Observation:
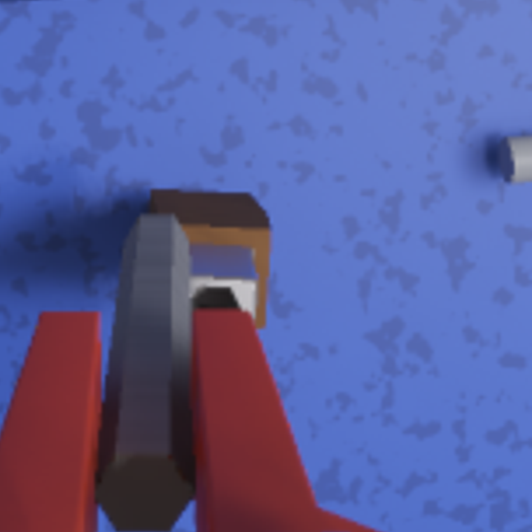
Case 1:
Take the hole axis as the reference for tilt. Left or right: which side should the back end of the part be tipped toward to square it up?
Left

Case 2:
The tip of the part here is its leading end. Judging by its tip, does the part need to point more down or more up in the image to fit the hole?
down

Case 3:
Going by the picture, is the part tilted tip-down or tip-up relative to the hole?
tip-up

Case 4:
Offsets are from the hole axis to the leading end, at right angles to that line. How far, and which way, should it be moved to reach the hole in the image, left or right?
7.1 mm right

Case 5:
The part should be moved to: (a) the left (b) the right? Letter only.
b

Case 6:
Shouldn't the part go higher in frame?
No
